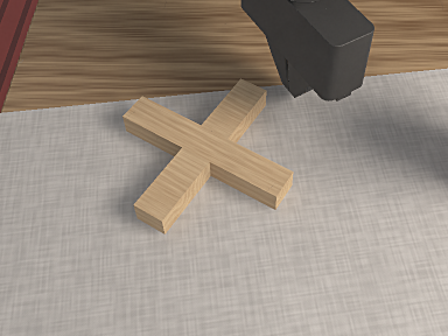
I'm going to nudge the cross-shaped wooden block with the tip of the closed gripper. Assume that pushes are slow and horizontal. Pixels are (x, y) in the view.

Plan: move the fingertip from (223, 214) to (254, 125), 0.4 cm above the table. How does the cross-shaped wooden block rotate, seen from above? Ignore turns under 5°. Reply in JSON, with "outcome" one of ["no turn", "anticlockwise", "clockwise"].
{"outcome": "anticlockwise"}
